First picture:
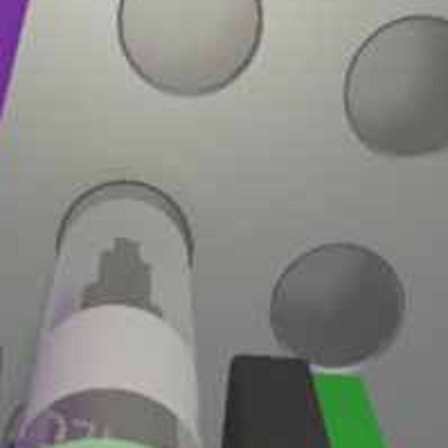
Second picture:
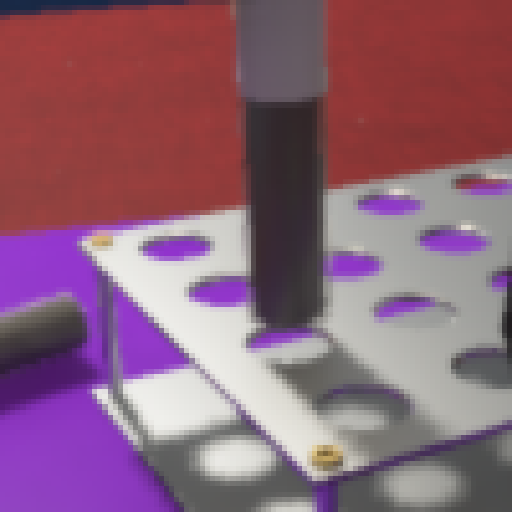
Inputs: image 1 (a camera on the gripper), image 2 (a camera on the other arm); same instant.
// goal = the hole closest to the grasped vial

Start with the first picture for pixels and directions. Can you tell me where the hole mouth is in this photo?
(124, 249)
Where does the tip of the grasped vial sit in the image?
(123, 261)
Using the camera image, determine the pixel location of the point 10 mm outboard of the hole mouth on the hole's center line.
(123, 266)
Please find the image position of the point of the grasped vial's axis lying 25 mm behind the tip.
(119, 310)
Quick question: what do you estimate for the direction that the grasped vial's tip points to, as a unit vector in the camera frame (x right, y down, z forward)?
[0.02, -0.42, 0.91]
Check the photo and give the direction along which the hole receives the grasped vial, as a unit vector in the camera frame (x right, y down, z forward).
[0.02, -0.42, 0.91]
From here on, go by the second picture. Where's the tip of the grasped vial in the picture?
(288, 316)
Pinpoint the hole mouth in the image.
(289, 341)
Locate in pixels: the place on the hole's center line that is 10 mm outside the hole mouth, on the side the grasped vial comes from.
(288, 303)
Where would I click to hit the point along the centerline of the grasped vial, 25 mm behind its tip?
(285, 217)
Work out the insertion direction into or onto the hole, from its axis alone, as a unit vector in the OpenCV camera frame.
[0.04, 0.93, 0.38]
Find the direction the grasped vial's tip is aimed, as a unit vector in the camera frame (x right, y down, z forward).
[0.04, 0.93, 0.38]
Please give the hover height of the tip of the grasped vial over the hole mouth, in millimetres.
6.7
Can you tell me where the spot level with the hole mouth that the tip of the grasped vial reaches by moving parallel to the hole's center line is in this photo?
(289, 341)
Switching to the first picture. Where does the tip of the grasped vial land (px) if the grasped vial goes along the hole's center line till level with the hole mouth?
(124, 250)
